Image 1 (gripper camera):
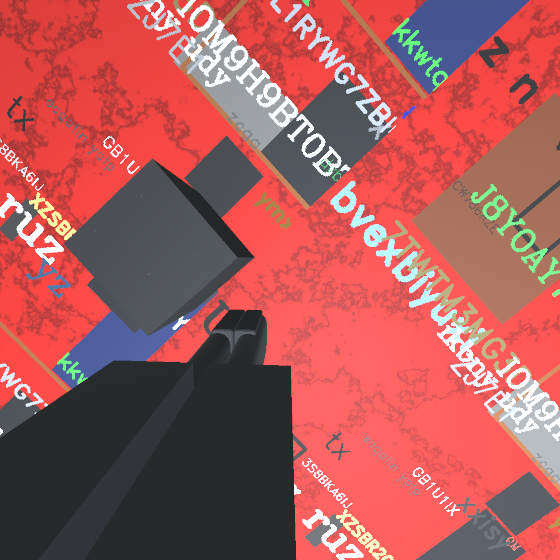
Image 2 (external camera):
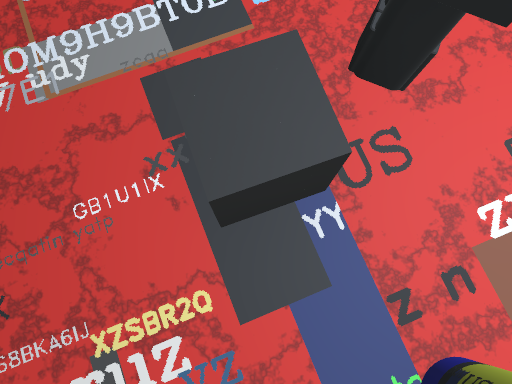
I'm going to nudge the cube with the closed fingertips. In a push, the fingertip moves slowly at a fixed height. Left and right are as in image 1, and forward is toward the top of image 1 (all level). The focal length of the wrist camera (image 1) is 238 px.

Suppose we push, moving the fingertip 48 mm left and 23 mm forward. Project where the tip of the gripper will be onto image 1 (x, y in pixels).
[152, 290]

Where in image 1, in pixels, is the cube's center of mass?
[178, 251]

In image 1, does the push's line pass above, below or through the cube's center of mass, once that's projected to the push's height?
Below it

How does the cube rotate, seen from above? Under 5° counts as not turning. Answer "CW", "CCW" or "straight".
CW

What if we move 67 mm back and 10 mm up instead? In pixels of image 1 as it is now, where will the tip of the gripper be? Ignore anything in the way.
[244, 469]
